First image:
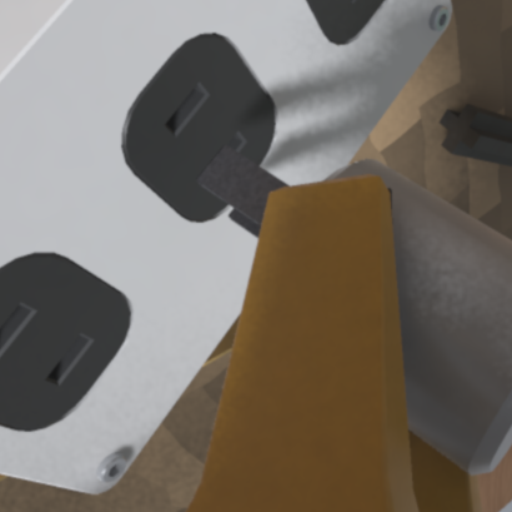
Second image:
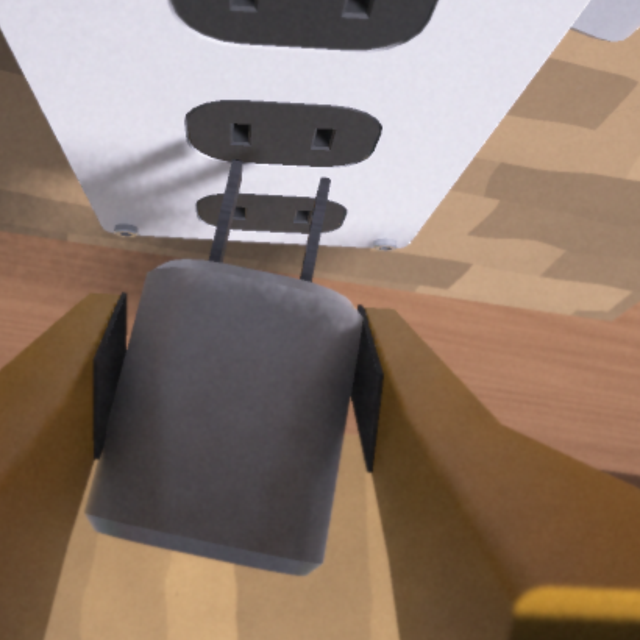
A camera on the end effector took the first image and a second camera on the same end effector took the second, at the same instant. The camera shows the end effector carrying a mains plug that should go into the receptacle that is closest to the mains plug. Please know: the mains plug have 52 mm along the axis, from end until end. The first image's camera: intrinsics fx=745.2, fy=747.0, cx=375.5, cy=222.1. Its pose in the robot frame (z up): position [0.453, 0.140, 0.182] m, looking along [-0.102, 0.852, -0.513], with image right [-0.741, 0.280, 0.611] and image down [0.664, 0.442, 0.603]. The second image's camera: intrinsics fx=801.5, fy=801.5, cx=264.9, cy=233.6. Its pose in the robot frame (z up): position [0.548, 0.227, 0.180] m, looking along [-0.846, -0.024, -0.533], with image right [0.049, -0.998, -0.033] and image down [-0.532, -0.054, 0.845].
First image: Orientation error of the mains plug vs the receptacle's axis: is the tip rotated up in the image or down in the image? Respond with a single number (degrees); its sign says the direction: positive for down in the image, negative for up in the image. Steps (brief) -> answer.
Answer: Tip at (226, 183)
30 mm back along its center line: (395, 295)
If it were straight, that would be at (393, 276)
The difference has a component of 17.1 px down in the image
At about 7.91 px/mm, that's 17.1 / 7.91 = 2.2 mm
Its tail end leans asin(2.2 / 30) = 4° that way, so its tip points up in the image
Answer: -4
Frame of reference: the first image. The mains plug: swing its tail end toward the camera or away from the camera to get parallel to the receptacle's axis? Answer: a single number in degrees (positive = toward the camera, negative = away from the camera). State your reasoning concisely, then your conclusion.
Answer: Tip at (226, 183)
30 mm back along its center line: (395, 295)
If it were straight, that would be at (393, 276)
The difference has a component of 14.0 px away from the camera
At about 3.28 px/mm, that's 14.0 / 3.28 = 4.3 mm
Its tail end leans asin(4.3 / 30) = 8° that way, so its tip points toward the camera
Answer: 8
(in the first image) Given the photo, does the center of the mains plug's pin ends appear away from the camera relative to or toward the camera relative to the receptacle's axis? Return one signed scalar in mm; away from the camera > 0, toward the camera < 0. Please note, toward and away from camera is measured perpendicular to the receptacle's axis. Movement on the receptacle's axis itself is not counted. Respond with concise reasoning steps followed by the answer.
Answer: The first image: tip at (226, 183), receptacle at (208, 133)
The second image: tip at (280, 176), receptacle at (281, 137)
Let g be the gap along the axis, d the offset away from the first image's camera, and s the offset downward in the first image
s ≈ 5.0 mm
In the first image it looks 5.4 mm out along the axis: 0.74 g + 0.67 d - 0.02 s = 5.4
In the second image it looks 0.1 mm across the axis (right is positive): -0.98 d - 0.19 s = 0.1
Solving: g = 8.4 mm, d = -1.1 mm
Answer: -1.1
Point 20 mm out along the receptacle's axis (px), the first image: (307, 185)
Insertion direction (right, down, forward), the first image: [-0.78, -0.41, 0.47]
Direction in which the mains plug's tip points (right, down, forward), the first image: [-0.80, -0.50, 0.34]
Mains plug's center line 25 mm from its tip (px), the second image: (245, 343)
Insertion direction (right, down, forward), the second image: [0.04, -0.95, 0.30]
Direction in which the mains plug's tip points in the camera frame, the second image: [0.20, -0.92, 0.33]
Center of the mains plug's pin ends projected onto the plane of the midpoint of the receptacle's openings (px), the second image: (283, 123)
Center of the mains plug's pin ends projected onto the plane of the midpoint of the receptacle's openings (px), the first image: (187, 161)
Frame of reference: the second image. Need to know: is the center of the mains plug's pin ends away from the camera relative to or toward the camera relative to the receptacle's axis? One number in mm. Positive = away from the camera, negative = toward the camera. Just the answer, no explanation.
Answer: -5.2
